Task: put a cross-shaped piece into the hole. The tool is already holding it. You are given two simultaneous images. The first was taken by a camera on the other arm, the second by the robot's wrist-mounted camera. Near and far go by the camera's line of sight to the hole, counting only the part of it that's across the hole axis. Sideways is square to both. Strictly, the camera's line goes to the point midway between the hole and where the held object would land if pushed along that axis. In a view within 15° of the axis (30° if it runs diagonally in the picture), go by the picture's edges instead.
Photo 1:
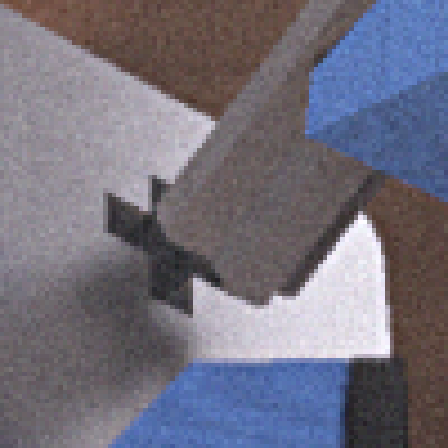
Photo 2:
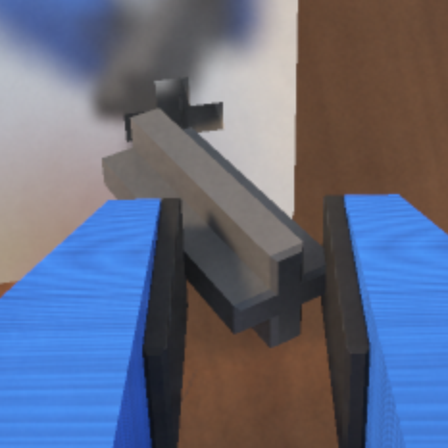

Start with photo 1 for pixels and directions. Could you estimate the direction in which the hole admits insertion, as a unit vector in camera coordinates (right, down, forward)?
[-0.65, 0.54, 0.54]

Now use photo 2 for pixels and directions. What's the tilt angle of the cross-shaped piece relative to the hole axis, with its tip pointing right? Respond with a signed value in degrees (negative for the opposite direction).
-20

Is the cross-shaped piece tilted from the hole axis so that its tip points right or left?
Left

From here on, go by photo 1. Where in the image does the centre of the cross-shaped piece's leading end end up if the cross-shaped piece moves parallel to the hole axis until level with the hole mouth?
(180, 291)

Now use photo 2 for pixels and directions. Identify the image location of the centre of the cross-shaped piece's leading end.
(146, 153)

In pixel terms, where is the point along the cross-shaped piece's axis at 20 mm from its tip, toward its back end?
(223, 232)

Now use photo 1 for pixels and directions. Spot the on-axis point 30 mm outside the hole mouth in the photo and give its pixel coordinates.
(409, 43)

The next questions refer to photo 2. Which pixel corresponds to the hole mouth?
(174, 122)

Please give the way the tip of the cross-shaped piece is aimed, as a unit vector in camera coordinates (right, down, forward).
[-0.49, -0.46, 0.74]

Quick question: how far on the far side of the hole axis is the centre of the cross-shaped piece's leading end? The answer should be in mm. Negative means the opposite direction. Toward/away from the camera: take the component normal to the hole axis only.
0.2

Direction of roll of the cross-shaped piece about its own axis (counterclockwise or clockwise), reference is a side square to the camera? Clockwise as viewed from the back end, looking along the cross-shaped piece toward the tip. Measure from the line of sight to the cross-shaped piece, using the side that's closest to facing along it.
Clockwise

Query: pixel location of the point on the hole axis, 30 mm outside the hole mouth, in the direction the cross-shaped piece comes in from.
(214, 262)

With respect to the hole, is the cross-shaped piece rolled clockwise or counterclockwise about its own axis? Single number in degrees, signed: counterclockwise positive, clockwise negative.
0

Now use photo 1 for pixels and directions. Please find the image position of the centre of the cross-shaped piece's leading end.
(220, 258)

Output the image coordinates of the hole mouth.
(171, 244)

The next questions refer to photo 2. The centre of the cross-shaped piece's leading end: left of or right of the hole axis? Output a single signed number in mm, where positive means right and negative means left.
-4.8

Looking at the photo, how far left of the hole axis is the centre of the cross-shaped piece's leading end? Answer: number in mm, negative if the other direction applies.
4.8

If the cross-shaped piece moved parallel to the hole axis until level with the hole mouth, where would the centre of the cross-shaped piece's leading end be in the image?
(141, 131)

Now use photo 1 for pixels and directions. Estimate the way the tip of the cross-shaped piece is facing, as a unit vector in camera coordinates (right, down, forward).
[-0.59, 0.76, 0.28]

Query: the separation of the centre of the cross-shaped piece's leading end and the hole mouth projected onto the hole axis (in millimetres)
5.3

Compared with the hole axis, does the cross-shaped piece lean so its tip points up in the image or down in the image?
Down
